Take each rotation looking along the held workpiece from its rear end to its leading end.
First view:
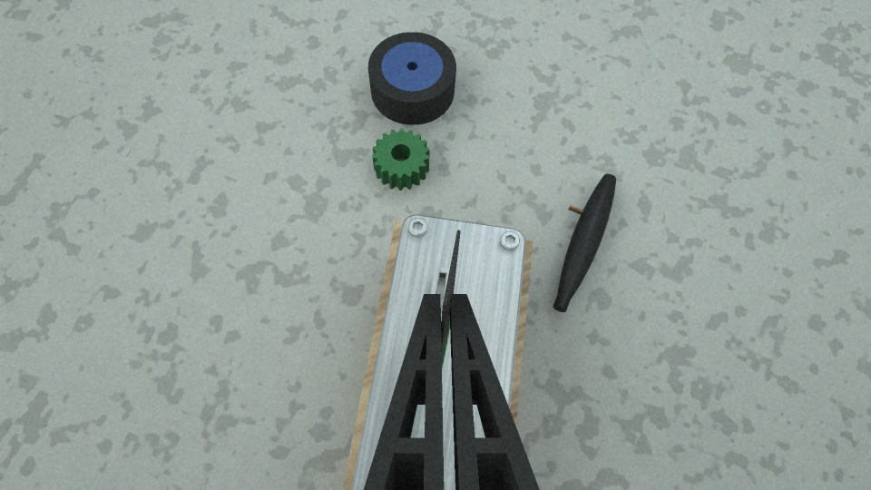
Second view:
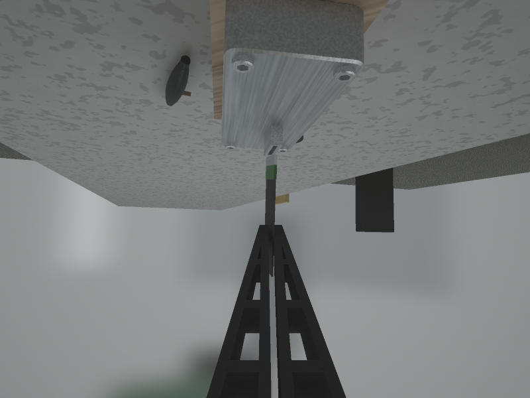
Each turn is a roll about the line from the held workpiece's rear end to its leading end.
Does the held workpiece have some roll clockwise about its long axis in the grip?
Yes
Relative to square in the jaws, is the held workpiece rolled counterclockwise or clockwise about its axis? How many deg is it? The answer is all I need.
Clockwise, 10.5°
